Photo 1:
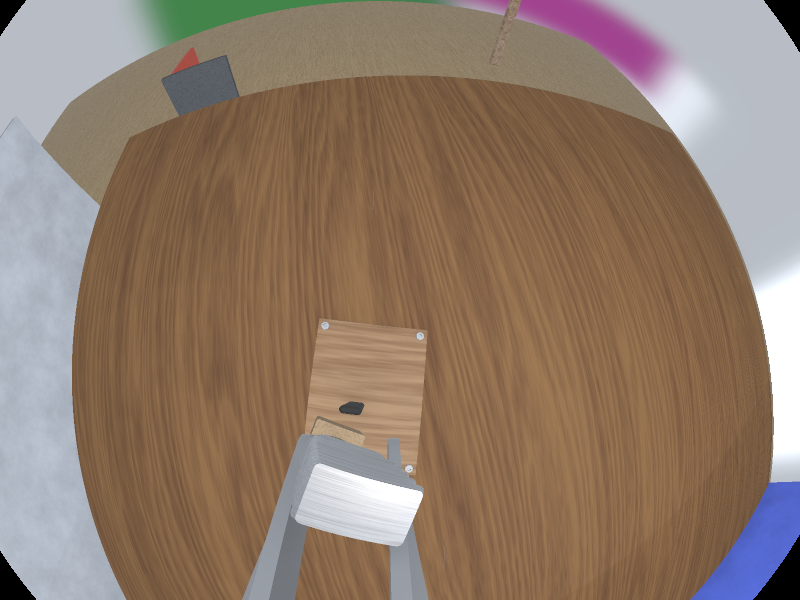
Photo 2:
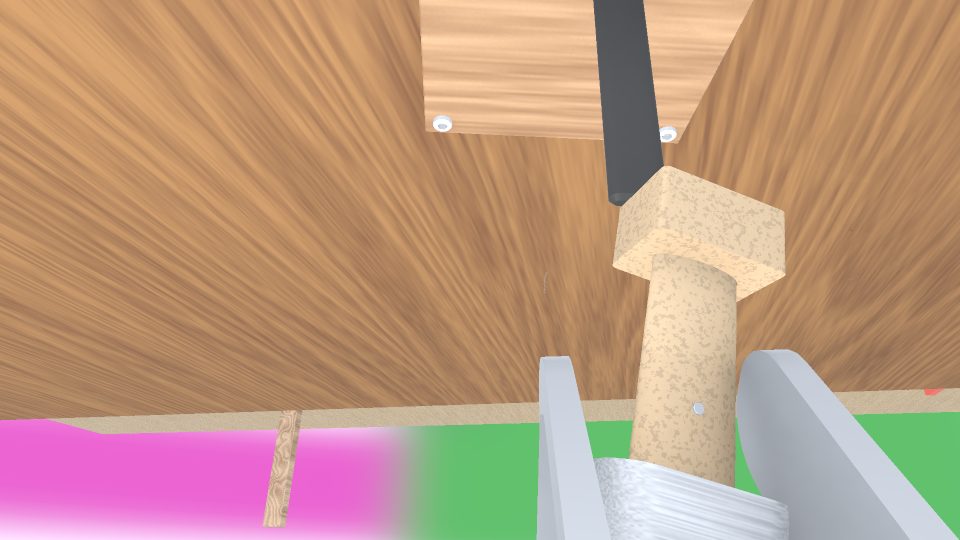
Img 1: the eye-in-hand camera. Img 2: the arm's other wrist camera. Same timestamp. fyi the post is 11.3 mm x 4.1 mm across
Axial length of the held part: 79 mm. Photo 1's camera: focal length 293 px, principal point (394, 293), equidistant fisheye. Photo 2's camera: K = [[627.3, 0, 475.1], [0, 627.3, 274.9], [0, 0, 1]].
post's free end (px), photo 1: (350, 410)
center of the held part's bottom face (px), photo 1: (334, 437)
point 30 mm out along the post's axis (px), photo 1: (344, 415)
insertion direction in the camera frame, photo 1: [-0.08, 0.33, 0.94]
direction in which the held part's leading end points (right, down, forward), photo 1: [-0.26, 0.27, 0.92]
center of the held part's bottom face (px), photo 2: (699, 210)
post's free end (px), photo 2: (638, 204)
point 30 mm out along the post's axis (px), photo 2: (653, 354)
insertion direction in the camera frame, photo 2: [0.03, -0.90, 0.43]
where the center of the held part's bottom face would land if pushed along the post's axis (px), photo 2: (692, 163)
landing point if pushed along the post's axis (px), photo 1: (336, 434)
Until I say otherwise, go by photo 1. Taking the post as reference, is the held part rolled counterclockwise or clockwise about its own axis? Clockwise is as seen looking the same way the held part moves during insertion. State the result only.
clockwise
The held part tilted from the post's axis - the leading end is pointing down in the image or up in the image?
up
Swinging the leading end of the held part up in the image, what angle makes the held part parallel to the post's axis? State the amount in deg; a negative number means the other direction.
-3
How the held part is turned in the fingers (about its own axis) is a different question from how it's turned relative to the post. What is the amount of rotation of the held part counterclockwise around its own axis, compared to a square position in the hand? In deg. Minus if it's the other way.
-20
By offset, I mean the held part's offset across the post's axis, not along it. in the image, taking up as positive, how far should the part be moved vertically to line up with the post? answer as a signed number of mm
+12.8 mm
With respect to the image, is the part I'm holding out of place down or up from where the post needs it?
down
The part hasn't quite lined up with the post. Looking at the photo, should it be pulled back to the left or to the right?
It should be pulled back to the right.
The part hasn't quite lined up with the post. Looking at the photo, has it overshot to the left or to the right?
It has overshot to the left.
